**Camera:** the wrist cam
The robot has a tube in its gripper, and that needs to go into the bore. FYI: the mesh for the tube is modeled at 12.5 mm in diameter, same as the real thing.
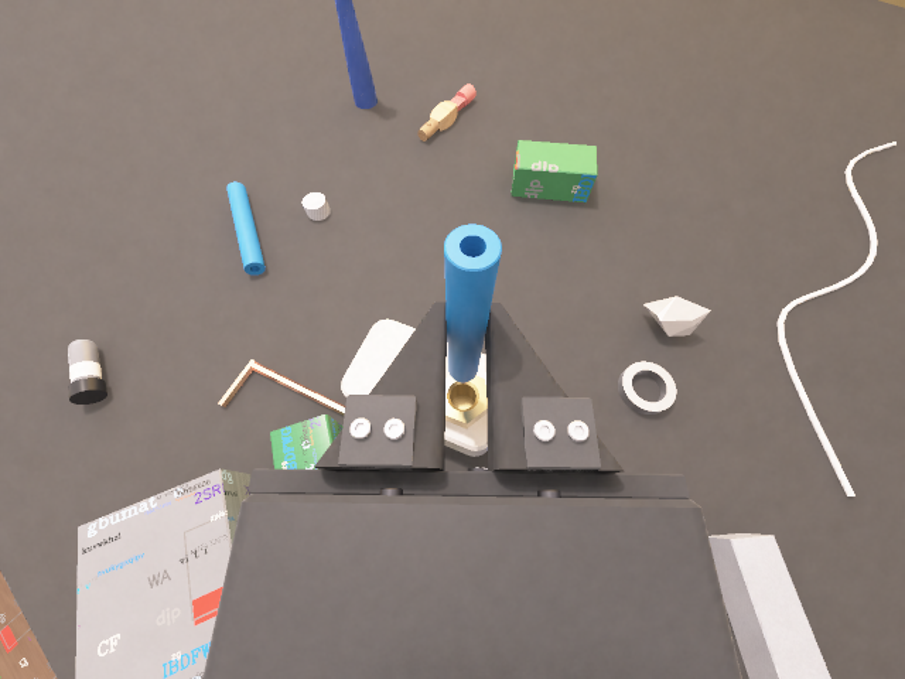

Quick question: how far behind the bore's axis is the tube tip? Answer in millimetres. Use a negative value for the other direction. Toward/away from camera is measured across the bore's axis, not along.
3.2
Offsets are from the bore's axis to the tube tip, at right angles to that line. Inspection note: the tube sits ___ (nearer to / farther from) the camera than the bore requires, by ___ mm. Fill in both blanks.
Farther from, 3.2 mm
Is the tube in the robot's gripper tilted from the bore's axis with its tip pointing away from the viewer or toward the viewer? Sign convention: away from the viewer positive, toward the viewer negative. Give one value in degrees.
2
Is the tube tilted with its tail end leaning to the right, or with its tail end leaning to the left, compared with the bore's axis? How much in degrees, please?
1° right
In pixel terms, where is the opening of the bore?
(463, 395)
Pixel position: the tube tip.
(463, 368)
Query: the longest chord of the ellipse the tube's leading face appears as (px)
30
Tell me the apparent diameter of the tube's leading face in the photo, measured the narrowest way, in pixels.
28
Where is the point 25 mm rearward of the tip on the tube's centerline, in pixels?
(465, 344)
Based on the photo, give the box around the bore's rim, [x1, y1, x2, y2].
[449, 382, 476, 408]
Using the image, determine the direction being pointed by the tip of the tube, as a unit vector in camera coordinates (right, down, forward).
[0.00, 0.40, 0.92]
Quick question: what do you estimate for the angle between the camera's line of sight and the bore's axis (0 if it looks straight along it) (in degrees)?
17
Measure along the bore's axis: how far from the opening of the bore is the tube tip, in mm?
28.4 mm
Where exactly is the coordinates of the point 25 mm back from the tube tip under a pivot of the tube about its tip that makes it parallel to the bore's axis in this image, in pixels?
(463, 342)
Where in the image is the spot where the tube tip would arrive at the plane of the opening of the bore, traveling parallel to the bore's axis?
(462, 389)
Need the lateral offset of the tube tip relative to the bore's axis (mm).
3.2
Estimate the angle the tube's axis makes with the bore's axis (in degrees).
2
